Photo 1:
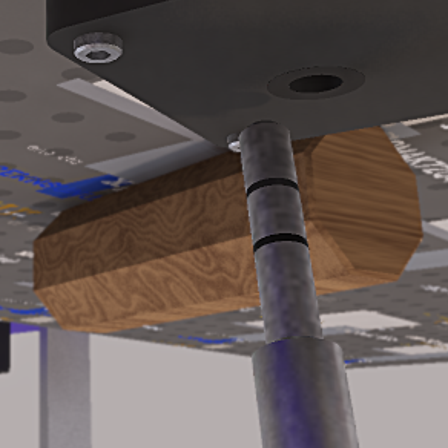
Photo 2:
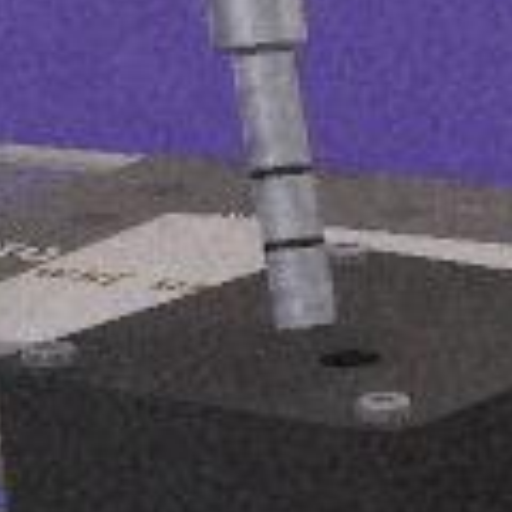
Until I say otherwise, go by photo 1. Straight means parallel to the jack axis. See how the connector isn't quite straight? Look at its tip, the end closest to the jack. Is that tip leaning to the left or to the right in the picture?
Left
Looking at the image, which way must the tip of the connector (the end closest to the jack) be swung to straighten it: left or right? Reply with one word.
right
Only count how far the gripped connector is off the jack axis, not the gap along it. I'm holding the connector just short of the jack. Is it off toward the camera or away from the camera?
It's off away from the camera.
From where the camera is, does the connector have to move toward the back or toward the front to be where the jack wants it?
front
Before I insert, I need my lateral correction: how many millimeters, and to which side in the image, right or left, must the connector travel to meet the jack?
6.9 mm, right
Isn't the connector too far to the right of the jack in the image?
No
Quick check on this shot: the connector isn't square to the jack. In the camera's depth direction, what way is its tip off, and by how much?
Away from the camera, 15°
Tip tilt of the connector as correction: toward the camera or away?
As correction, the tip should be tilted 15° toward the camera.
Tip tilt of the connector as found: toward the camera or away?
As found, the tip is tilted 15° away from the camera.
